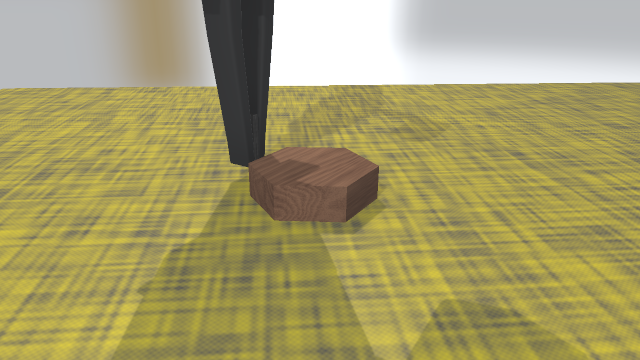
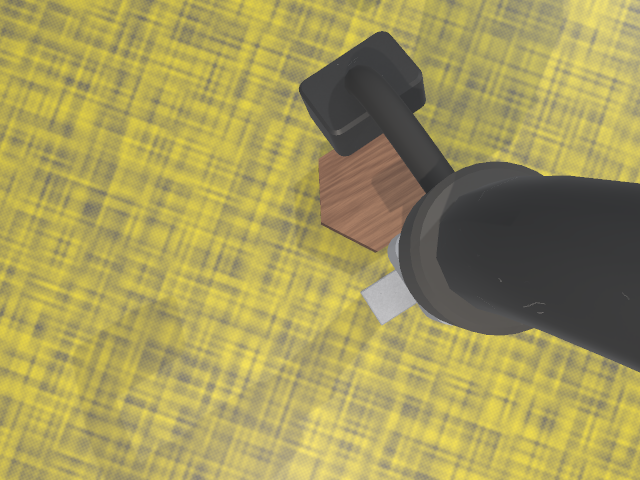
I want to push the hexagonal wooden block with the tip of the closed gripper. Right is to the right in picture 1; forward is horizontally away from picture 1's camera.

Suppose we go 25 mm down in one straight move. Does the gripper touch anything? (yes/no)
yes
